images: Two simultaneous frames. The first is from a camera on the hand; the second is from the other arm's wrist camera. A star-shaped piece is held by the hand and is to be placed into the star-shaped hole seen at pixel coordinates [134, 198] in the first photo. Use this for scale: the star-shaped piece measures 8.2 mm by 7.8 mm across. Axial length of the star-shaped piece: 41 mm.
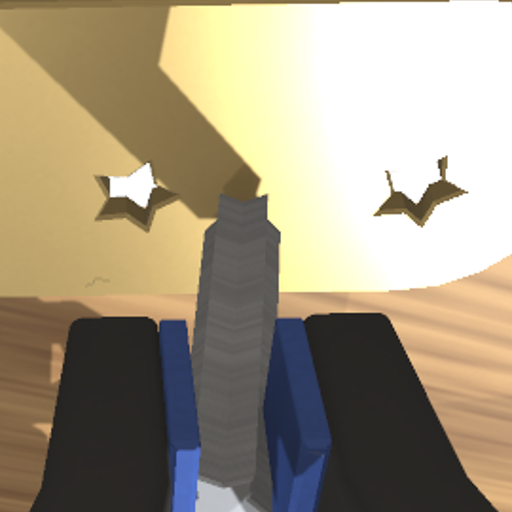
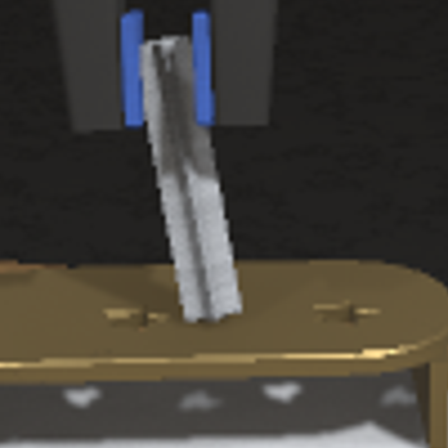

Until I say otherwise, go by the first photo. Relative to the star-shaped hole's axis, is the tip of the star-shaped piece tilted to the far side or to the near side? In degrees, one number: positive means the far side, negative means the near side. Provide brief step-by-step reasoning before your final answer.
If it were straight, the star-shaped piece would be seen about 44° from end-on
It's seen about 35° from end-on
Its tail end leans 44 - 35 = 9° to the near side, so its tip points to the far side
Answer: 9
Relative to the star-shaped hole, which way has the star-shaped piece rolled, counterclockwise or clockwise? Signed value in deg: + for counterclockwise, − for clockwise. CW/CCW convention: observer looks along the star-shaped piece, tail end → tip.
-14
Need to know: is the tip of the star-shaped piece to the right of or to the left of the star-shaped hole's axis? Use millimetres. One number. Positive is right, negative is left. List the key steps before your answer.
Tip at (242, 219), star-shaped hole at (134, 198)
Gap along the axis ≈ 1.1 mm
Pushed straight in, it lands at (242, 212)
Its miss has a component of 106.0 px right
Scale that way ≈ 9.29 px/mm
Offset = 106.0 / 9.29 = 11.4 mm
Answer: 11.4
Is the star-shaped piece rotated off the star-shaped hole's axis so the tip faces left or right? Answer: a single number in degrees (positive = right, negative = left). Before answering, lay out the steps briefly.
Tip at (242, 219)
30 mm back along its center line: (228, 415)
If it were straight, that would be at (271, 446)
The difference has a component of 41.6 px left
At about 11.03 px/mm, that's 41.6 / 11.03 = 3.8 mm
Its tail end leans asin(3.8 / 30) = 7° that way, so its tip points right
Answer: 7
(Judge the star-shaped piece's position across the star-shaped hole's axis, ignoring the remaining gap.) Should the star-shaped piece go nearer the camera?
Yes
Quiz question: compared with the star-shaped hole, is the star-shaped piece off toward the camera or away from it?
Away from it
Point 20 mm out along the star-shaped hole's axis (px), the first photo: (141, 340)
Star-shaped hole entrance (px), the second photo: (133, 318)
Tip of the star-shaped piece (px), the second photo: (213, 315)
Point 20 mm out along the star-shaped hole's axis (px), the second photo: (125, 189)
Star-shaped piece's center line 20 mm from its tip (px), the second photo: (188, 181)
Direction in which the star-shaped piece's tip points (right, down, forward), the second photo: [0.20, 0.91, 0.35]
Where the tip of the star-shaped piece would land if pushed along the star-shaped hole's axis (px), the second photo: (213, 322)
